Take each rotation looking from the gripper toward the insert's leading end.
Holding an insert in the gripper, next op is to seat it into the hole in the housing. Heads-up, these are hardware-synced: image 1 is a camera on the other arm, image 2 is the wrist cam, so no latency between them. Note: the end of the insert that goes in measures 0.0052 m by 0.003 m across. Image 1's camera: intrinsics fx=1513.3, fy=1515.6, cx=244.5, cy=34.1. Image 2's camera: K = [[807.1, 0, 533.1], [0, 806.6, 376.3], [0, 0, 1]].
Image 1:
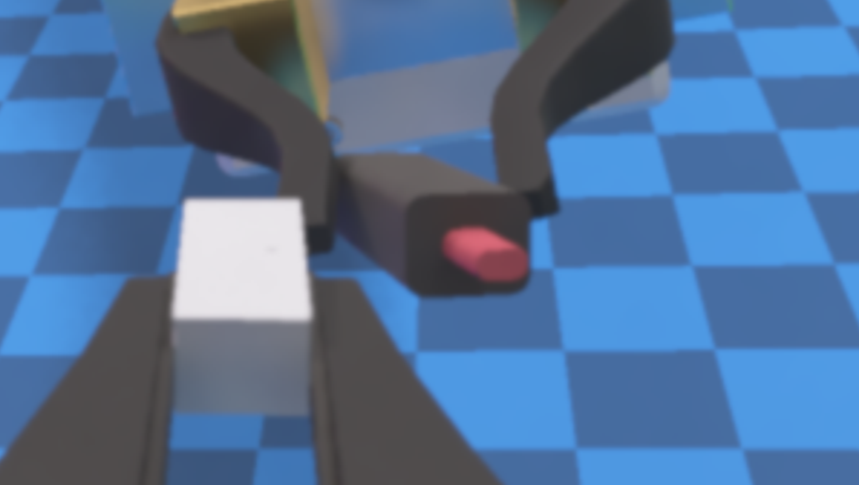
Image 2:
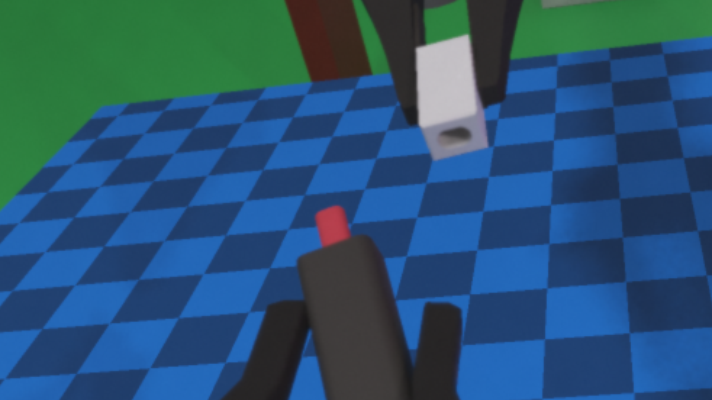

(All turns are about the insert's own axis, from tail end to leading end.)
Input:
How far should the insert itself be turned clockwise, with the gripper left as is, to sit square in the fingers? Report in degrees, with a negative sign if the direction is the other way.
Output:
10
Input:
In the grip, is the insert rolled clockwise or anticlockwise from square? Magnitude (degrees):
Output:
anticlockwise, 10°
